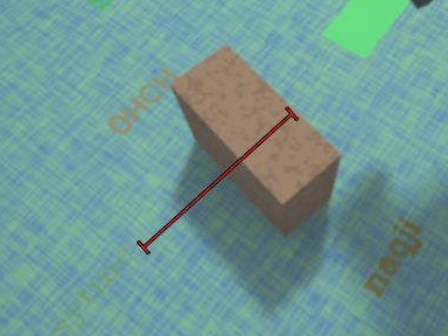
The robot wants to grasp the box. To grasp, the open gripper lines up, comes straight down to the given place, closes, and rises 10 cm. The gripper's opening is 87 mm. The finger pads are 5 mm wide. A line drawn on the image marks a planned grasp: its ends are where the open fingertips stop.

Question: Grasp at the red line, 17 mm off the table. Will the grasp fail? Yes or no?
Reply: No
